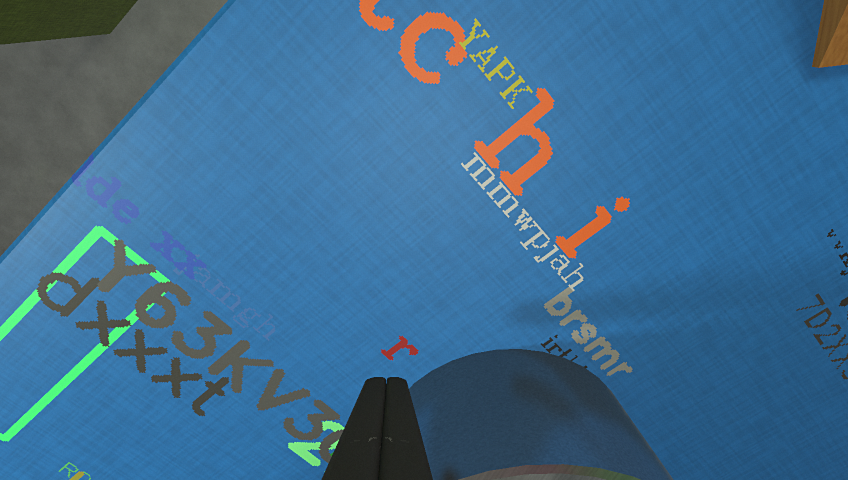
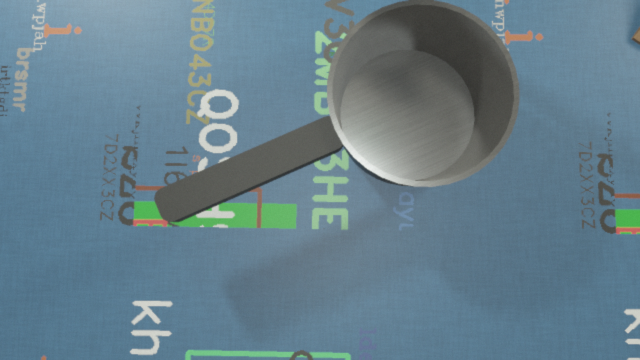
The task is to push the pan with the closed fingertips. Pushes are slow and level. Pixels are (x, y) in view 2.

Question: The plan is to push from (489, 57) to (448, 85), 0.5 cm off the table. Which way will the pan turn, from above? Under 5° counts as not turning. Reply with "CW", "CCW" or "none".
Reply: none
